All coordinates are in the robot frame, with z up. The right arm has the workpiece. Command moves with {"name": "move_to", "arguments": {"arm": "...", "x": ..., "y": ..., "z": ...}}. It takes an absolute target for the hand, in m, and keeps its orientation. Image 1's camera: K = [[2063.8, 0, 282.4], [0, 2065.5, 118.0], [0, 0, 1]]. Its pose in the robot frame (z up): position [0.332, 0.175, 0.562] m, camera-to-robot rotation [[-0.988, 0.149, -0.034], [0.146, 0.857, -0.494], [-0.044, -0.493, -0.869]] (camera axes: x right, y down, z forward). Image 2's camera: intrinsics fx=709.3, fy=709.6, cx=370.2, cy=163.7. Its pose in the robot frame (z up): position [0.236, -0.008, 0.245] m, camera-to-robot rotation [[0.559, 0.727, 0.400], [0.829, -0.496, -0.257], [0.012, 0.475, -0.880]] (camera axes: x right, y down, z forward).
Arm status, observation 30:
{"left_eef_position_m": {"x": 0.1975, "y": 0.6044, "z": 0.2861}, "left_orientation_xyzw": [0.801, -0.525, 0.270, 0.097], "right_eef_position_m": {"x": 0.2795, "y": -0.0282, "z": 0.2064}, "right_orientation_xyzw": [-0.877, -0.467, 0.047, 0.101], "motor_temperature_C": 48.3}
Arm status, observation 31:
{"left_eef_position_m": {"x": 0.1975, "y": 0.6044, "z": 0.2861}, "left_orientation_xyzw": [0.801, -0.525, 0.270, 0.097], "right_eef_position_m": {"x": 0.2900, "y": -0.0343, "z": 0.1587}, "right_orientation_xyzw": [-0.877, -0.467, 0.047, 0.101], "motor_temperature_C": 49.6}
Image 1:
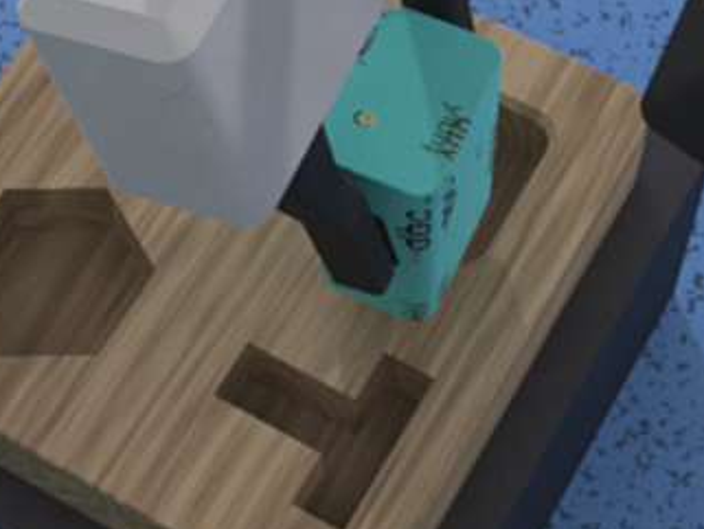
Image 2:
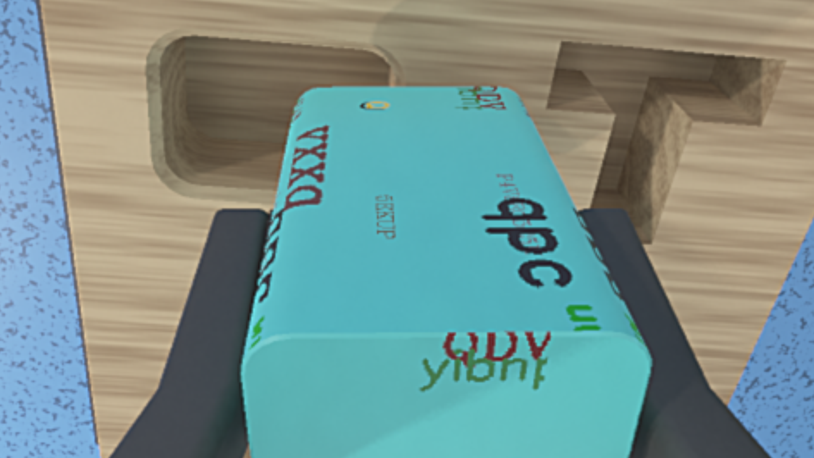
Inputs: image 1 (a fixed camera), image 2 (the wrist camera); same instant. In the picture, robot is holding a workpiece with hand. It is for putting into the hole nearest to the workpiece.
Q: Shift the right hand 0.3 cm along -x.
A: {"name": "move_to", "arguments": {"arm": "right", "x": 0.2870, "y": -0.0343, "z": 0.1587}}

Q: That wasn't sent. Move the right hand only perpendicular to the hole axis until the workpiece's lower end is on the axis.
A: {"name": "move_to", "arguments": {"arm": "right", "x": 0.2738, "y": -0.0530, "z": 0.1587}}

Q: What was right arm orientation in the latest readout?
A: [-0.877, -0.467, 0.047, 0.101]
